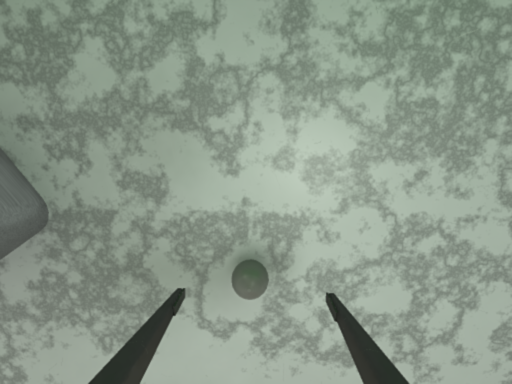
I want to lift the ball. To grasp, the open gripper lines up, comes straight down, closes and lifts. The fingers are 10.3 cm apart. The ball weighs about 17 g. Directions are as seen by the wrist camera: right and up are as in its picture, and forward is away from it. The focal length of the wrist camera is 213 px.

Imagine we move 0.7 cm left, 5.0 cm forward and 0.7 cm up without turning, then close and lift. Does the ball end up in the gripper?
No

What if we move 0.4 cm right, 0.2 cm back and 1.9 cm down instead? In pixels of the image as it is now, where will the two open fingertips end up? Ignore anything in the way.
[190, 319] and [332, 324]

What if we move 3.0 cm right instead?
[226, 291] and [366, 296]

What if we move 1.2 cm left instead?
[168, 291] and [308, 296]

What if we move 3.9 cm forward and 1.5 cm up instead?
[199, 255] and [311, 258]

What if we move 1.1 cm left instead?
[171, 292] and [311, 296]

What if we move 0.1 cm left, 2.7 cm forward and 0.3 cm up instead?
[195, 273] and [314, 277]

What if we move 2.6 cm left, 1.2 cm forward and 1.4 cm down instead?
[157, 302] and [287, 306]

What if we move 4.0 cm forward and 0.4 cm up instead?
[200, 267] and [311, 270]
